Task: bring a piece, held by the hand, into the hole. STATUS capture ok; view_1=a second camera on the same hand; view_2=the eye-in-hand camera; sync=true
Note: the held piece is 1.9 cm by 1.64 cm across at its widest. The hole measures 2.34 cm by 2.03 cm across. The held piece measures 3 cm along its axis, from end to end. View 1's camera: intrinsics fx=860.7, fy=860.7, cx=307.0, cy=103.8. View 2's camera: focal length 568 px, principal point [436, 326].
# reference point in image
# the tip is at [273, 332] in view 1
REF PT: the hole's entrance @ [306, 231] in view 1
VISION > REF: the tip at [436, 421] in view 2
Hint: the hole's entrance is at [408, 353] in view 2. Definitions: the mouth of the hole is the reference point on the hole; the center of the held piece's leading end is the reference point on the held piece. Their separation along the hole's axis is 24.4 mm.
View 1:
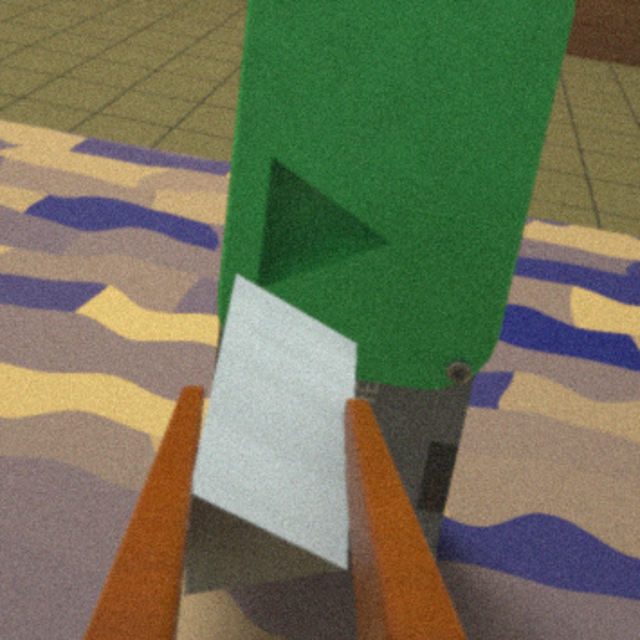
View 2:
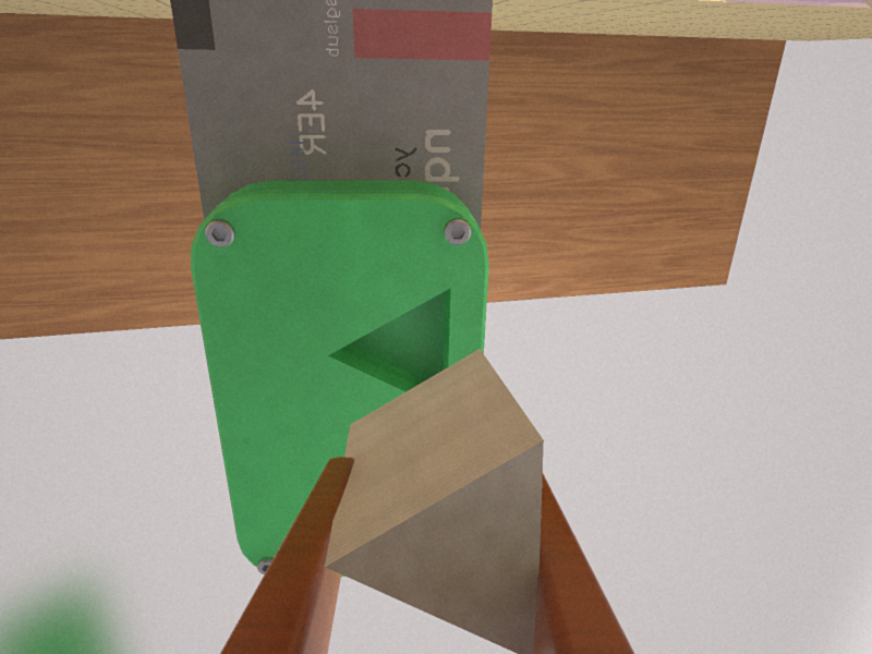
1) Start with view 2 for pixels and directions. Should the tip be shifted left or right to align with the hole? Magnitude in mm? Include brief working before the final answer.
Tip at [436, 421], hole at [408, 353]
Gap along the axis ≈ 24.4 mm
Pushed straight in, it lands at [423, 338]
Its miss has a component of 16.0 px right
Scale that way ≈ 5.97 px/mm
Offset = 16.0 / 5.97 = 2.7 mm
Final answer: 2.7 mm left
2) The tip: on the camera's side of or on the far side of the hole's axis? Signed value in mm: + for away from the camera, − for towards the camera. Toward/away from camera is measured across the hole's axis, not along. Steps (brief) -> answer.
View 2: tip at [436, 421], hole at [408, 353]
View 1: tip at [273, 332], hole at [306, 231]
Let g be the gap along the axis, d the offset away from view 2's camera, and s the offset to the right in view 2
s ≈ 2.7 mm
In view 2 it looks 9.1 mm out along the axis: 0.46 g + 0.89 d - 0.03 s = 9.1
In view 1 it looks 13.6 mm out along the axis: 0.46 g - 0.88 d + 0.11 s = 13.6
Solving: g = 24.5 mm, d = -2.3 mm
Final answer: -2.3
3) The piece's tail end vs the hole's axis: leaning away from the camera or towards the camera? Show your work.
If it were straight, the piece would be seen about 35° from end-on
It's seen about 21° from end-on
Its tail end leans 35 - 21 = 14° towards the camera, so its tip points away from the camera
Final answer: towards
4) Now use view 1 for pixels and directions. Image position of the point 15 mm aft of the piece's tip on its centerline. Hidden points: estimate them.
[258, 430]
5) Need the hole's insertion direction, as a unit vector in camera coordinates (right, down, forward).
[0.07, -0.32, 0.94]
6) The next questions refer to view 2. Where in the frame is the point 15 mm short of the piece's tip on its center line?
[449, 473]
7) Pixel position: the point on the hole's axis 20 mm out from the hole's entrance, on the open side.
[416, 421]
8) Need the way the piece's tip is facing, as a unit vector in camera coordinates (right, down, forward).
[-0.08, -0.19, 0.98]
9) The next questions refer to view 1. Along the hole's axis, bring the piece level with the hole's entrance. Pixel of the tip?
[289, 244]
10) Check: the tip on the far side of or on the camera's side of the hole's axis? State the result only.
far side
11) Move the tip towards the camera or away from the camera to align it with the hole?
towards
